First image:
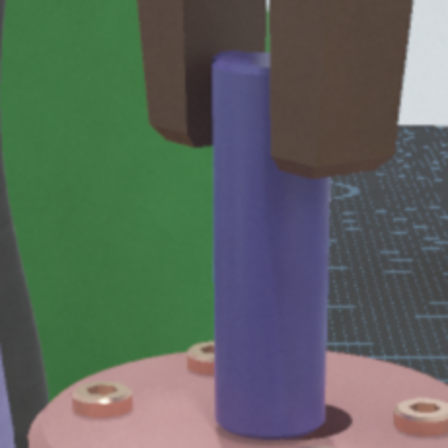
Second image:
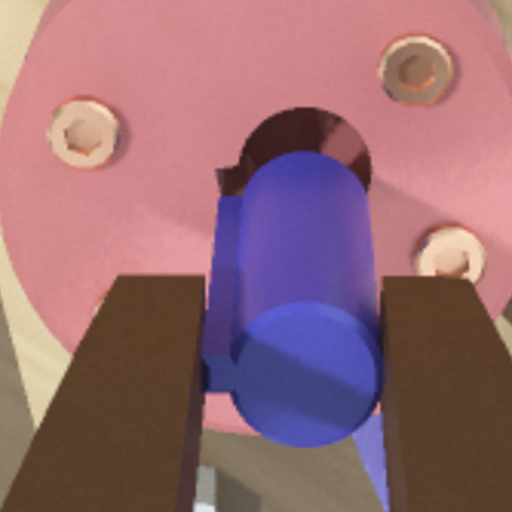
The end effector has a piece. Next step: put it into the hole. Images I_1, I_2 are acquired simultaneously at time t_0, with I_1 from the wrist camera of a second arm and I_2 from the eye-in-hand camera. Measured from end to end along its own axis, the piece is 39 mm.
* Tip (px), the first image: (269, 423)
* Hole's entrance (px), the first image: (296, 419)
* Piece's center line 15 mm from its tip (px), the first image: (270, 290)
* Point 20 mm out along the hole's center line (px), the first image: (297, 243)
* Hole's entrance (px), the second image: (304, 171)
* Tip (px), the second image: (304, 211)
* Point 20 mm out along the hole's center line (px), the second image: (308, 249)
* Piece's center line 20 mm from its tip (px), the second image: (305, 288)
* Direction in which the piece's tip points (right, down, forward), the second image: [0.00, -0.30, 0.95]
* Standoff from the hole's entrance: 0.5 mm
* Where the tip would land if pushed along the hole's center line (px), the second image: (304, 209)
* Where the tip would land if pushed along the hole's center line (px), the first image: (269, 427)

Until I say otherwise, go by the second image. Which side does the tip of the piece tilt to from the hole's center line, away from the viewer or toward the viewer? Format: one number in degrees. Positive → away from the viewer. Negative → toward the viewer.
1

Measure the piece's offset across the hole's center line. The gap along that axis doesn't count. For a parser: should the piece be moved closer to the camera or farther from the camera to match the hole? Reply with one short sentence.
It should be moved closer to the camera.

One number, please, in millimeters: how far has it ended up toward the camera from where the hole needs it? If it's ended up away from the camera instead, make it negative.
-3.8 mm

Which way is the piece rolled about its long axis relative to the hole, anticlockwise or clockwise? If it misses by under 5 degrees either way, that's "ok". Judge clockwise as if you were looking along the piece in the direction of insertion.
Clockwise

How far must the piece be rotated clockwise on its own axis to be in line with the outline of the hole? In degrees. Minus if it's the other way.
-12

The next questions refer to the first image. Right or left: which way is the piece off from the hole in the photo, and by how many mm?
Left, 2.9 mm

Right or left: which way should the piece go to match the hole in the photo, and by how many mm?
Right, 2.9 mm

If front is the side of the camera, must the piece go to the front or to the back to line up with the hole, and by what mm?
To the back, 2.4 mm.

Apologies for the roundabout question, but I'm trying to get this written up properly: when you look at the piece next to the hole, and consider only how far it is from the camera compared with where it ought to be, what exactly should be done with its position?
Move it farther from the camera
